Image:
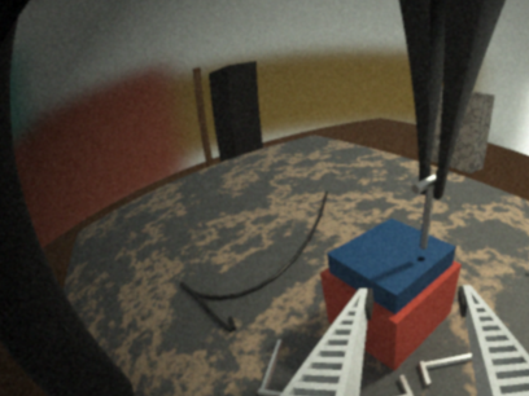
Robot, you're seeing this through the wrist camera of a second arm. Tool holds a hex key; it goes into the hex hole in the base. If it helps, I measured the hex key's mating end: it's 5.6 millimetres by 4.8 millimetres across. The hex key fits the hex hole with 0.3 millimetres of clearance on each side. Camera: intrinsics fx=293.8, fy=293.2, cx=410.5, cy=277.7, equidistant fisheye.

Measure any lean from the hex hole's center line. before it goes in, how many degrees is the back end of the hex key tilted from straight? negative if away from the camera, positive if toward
+3°
